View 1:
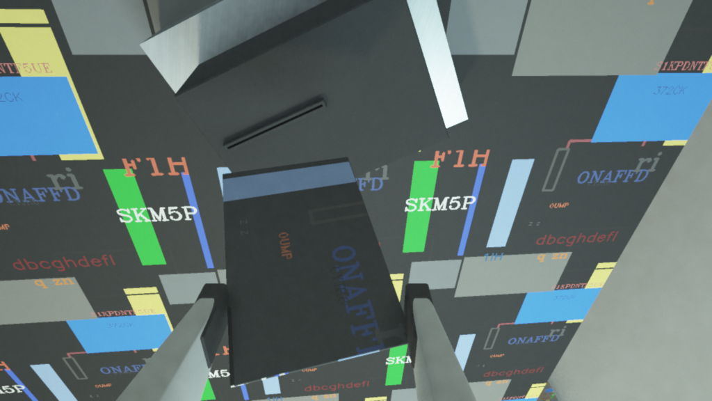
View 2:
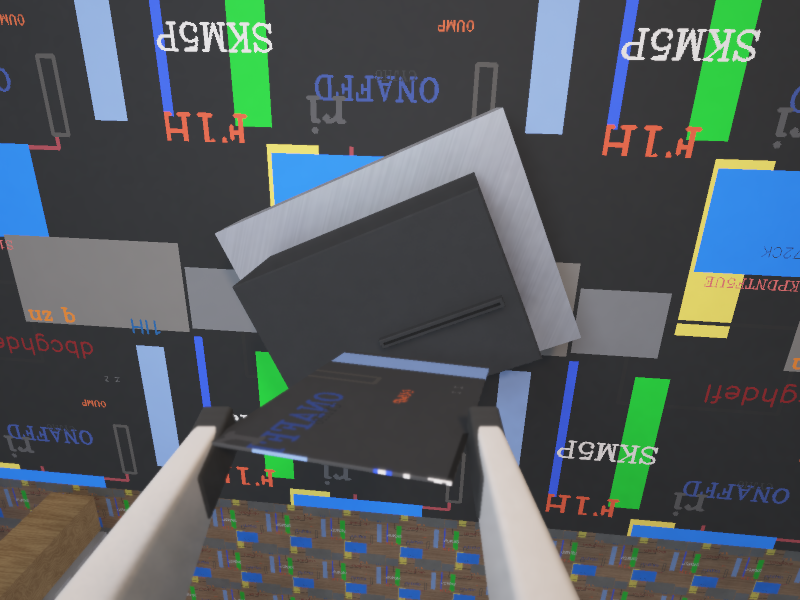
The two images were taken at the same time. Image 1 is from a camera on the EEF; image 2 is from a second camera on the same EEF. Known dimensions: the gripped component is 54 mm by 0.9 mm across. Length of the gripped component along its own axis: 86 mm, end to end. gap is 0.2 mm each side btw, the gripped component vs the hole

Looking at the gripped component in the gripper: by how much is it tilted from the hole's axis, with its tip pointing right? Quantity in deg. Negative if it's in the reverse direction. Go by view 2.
+10.0

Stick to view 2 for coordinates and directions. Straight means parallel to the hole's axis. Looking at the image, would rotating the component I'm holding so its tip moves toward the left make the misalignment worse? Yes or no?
No

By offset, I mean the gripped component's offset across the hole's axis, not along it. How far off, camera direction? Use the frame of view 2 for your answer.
0.9 mm too close to the camera.

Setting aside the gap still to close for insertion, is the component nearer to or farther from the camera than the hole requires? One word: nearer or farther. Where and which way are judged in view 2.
nearer

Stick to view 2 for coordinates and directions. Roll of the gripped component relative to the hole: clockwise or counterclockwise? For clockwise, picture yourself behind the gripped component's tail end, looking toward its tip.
clockwise

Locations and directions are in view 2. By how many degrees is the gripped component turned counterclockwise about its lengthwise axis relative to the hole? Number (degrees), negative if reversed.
-23.5

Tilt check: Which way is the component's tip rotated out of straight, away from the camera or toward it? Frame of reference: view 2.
The tip is rotated 11.8° away from the camera.

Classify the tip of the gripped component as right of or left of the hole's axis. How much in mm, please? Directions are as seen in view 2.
left, 8.3 mm

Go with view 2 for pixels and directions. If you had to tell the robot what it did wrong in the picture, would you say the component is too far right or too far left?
I'd say it's too far left.
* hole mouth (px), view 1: (273, 127)
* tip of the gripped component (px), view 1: (287, 165)
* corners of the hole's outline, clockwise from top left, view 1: (228, 146), (320, 104), (321, 107), (229, 148)
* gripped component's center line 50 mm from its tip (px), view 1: (306, 261)
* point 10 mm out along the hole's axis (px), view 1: (272, 136)
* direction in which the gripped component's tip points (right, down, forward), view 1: [-0.25, -0.73, 0.64]
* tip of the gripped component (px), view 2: (415, 359)
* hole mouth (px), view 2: (440, 324)
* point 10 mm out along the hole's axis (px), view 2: (439, 334)
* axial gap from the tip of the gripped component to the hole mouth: 36.2 mm
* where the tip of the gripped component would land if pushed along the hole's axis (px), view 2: (421, 320)
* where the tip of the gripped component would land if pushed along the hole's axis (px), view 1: (290, 129)
